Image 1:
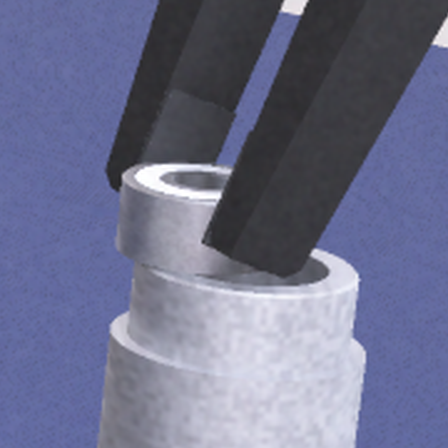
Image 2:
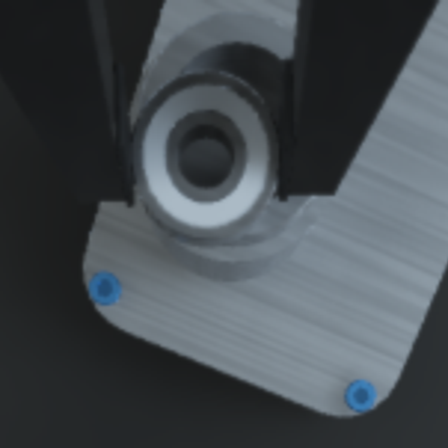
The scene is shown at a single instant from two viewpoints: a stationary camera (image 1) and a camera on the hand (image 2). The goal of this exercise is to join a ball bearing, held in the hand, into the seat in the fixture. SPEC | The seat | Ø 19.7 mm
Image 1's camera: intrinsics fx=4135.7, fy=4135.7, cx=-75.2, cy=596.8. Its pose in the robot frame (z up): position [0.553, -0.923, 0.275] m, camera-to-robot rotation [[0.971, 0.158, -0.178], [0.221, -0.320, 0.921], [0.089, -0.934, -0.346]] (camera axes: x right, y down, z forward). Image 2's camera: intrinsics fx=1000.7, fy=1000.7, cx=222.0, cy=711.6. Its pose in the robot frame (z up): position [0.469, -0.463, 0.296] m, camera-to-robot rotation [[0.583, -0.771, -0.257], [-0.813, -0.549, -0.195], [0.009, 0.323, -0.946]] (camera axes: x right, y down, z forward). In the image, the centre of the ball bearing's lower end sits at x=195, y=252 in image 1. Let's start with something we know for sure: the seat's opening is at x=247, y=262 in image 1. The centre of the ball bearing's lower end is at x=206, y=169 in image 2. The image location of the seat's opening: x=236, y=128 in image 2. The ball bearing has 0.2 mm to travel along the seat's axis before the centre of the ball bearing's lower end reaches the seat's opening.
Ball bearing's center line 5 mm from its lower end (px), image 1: x=199, y=211
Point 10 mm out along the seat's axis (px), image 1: x=257, y=181
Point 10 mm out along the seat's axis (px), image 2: x=238, y=109
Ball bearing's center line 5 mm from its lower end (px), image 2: x=205, y=162
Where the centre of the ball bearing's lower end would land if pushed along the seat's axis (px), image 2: x=206, y=169
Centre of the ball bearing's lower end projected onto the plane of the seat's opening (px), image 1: x=195, y=254
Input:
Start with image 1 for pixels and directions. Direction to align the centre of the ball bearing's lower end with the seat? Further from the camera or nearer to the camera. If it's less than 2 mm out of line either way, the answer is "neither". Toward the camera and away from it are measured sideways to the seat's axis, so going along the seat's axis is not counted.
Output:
neither
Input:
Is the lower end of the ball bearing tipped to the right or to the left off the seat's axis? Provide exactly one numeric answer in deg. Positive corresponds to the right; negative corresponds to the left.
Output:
1
